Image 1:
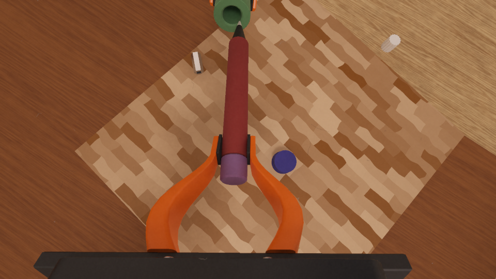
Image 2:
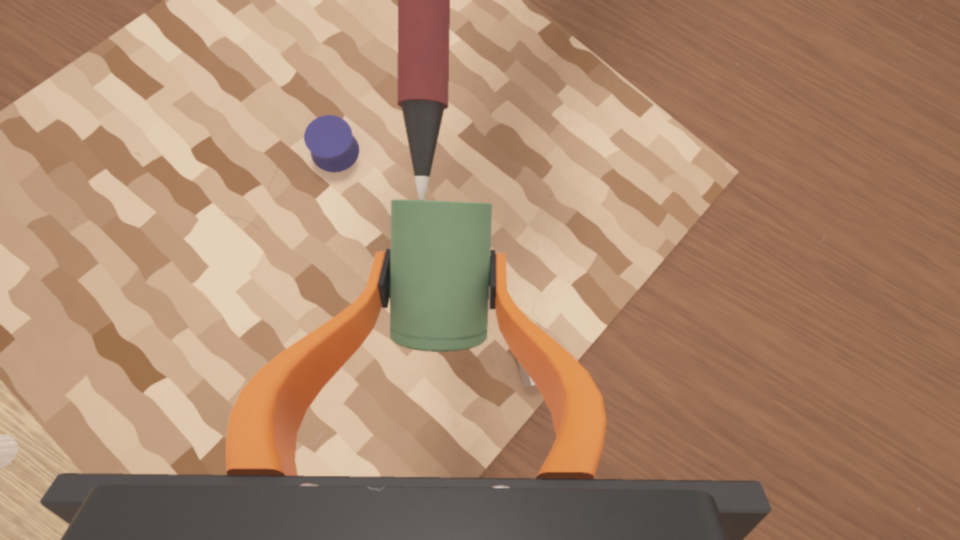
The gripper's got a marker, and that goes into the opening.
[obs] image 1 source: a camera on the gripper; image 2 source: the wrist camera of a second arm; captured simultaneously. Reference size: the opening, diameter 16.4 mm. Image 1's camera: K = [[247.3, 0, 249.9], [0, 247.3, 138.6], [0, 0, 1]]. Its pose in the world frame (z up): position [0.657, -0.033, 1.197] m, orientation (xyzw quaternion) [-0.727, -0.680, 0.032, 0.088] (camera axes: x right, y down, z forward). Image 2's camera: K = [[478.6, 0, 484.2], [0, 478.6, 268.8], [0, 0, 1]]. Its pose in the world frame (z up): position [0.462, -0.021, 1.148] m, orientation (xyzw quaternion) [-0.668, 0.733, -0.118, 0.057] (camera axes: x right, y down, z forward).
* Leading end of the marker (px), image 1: [239, 21]
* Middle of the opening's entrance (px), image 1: [232, 16]
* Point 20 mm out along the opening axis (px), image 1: [230, 30]
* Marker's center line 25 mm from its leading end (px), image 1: [238, 41]
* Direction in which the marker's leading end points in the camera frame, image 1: [0.00, -0.87, 0.50]
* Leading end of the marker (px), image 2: [421, 200]
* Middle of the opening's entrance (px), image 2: [442, 201]
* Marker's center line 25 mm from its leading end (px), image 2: [422, 119]
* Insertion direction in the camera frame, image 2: [-0.04, 0.99, 0.13]
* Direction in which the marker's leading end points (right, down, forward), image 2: [-0.02, 1.00, 0.09]
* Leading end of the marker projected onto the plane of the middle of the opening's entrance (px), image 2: [421, 200]
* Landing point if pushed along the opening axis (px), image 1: [239, 21]
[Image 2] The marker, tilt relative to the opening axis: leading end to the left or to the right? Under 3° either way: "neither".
neither
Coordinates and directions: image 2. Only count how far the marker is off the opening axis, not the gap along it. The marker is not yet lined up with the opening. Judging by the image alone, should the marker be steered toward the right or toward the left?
Toward the right
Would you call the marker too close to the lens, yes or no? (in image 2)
No
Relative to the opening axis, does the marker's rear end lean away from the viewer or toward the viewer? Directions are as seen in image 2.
Away
